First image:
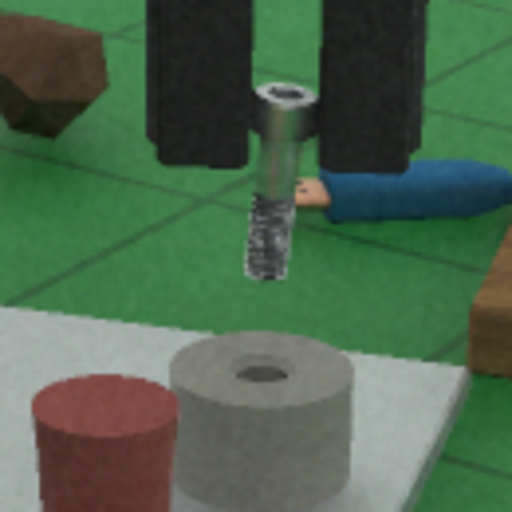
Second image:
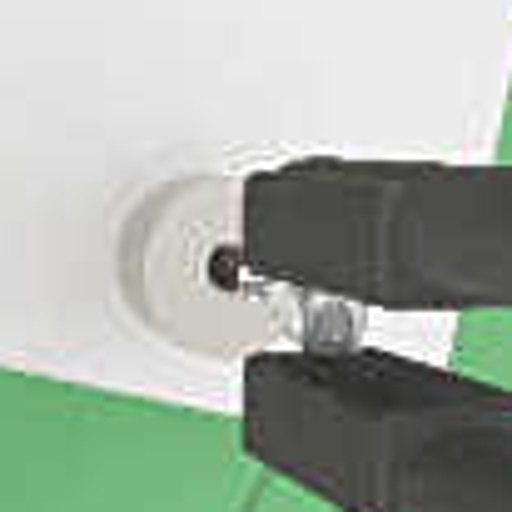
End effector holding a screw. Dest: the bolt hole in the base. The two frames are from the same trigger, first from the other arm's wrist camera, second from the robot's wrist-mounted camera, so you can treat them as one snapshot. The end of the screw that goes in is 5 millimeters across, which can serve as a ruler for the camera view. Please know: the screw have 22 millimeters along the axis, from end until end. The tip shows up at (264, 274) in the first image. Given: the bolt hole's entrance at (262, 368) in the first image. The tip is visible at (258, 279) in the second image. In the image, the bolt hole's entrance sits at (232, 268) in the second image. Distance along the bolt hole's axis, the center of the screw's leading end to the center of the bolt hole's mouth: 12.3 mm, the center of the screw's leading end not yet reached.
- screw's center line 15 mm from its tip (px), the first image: (279, 151)
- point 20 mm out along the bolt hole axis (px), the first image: (266, 208)
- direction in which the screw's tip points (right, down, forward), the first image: [-0.15, 0.90, 0.42]
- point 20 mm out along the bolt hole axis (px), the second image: (292, 285)
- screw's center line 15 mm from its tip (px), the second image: (307, 306)
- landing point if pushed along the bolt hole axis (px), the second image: (223, 269)
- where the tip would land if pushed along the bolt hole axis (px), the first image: (262, 372)
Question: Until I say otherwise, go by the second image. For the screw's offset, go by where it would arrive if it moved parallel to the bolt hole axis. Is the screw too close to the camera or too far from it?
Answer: Too close
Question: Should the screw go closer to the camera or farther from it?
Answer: Farther
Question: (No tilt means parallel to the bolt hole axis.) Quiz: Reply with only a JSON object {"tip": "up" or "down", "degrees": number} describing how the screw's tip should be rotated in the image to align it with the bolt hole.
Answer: {"tip": "down", "degrees": 5}
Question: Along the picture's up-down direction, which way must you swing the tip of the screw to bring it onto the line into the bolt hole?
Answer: Downward
